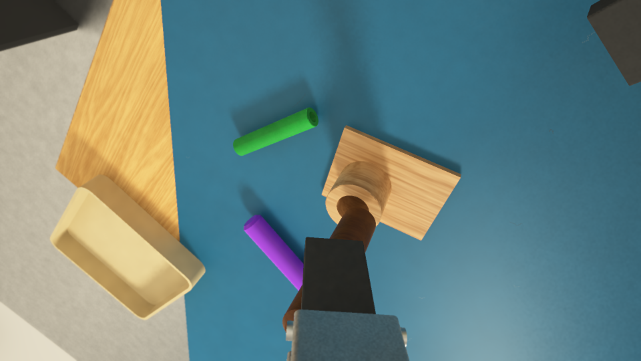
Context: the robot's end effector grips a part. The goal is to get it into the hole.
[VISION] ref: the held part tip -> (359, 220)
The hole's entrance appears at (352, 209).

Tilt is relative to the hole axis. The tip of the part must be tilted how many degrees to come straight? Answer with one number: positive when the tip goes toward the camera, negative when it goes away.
+7°
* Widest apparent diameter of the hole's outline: 34 px
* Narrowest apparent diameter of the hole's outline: 25 px
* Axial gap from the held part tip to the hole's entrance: 6.4 mm
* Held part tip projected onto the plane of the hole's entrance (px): (363, 212)
